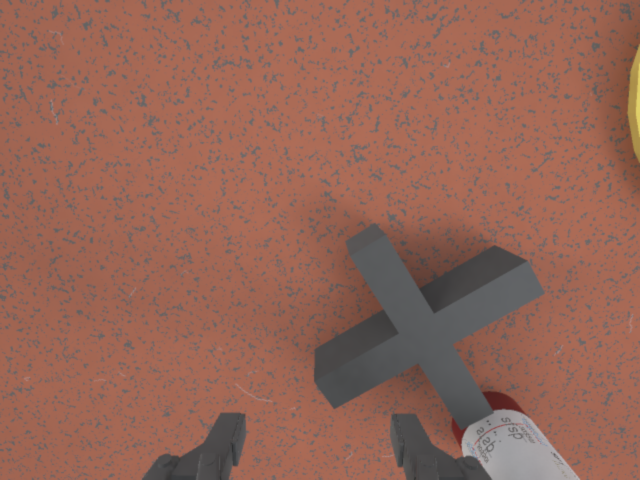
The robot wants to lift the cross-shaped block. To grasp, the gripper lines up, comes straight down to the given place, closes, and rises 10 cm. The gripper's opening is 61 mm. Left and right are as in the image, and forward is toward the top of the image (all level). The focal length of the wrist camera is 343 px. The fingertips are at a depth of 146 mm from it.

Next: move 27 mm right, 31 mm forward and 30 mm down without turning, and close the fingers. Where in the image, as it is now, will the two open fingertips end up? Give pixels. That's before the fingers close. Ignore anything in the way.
(311, 324) and (436, 325)

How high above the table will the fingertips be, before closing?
16 mm

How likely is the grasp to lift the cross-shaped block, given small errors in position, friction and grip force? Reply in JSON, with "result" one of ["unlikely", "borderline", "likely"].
{"result": "unlikely"}
